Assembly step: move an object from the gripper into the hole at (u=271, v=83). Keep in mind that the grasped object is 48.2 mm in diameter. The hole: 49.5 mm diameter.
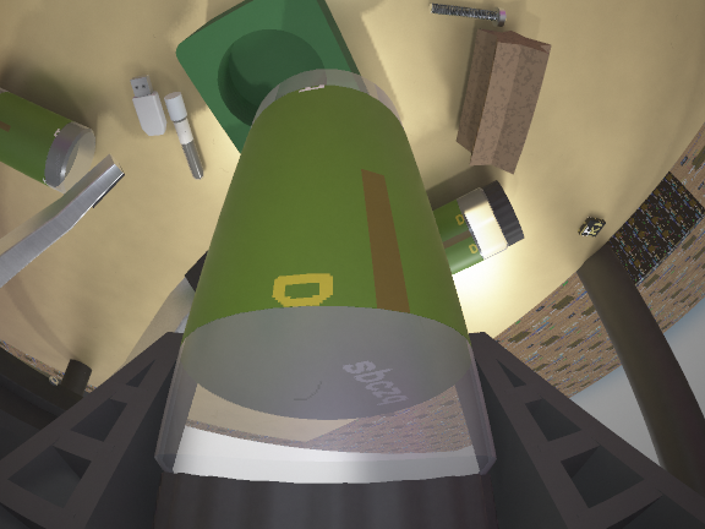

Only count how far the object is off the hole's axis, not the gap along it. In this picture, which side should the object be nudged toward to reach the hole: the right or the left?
It should be nudged toward the left.
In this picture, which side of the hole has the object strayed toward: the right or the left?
It has strayed toward the right.
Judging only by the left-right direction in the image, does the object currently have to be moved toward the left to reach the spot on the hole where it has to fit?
Yes
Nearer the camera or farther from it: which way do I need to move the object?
Farther from it.
